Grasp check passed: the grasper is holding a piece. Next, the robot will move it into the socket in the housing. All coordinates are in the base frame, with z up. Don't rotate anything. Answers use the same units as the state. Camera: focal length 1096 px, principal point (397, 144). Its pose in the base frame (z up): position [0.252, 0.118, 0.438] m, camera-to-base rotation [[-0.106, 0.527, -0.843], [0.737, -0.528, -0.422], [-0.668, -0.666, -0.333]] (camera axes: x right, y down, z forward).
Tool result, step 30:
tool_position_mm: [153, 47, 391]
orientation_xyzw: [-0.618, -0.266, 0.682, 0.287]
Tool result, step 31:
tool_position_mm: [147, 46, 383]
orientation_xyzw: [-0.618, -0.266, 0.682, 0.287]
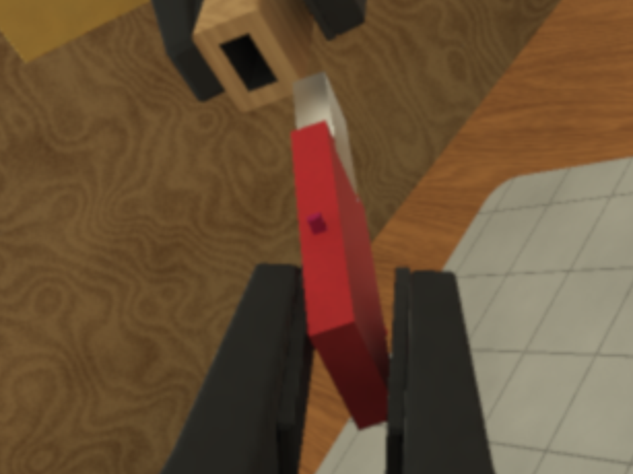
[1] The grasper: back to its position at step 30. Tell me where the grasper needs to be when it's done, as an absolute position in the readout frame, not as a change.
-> [153, 47, 391]
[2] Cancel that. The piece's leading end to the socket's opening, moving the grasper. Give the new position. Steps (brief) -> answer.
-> Now at [147, 46, 383]
Move by [-5, -7, 11]
x: 147 - 5 = 142
y: 46 - 7 = 39
z: 383 + 11 = 394
Answer: [142, 39, 394]
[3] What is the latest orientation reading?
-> [-0.618, -0.266, 0.682, 0.287]
